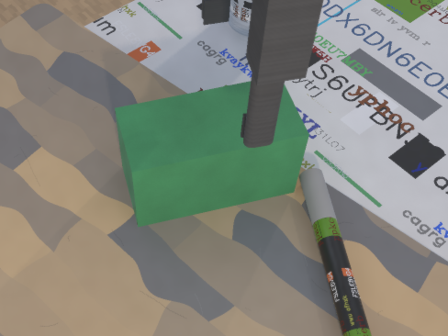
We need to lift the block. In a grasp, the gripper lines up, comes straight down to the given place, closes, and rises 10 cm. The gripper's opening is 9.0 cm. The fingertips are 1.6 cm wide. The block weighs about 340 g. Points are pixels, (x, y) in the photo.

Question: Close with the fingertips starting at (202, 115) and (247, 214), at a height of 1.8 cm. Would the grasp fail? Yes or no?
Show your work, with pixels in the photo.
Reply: Way in: clear.
The fingers overlap it by 4.6 cm from their tips.
Width at the pads: 5.3 cm
Once gripped, the pads press on it head-on.
Weight: about 340 g
Center of mass: (208, 152), 1.2 cm horizontally from the middle of where it's gripped
The pads can hold that.
Answer: No
